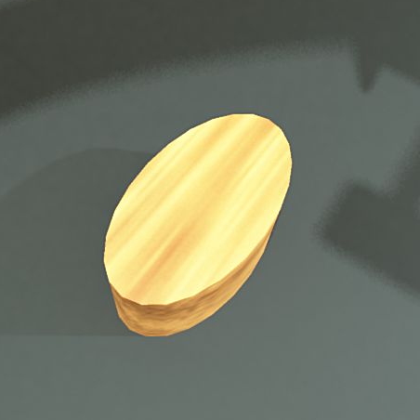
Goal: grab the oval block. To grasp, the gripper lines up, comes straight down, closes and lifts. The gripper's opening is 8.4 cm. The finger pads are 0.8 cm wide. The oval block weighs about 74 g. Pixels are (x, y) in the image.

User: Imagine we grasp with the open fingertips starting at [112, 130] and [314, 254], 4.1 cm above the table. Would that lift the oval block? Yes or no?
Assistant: No
